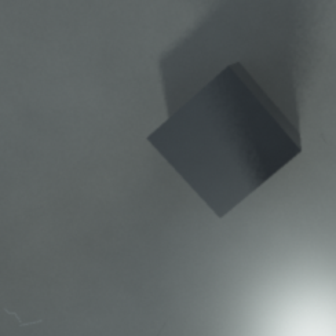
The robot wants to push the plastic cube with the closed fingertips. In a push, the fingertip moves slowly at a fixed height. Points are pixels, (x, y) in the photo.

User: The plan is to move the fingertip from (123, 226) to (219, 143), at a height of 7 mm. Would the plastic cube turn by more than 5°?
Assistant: No.
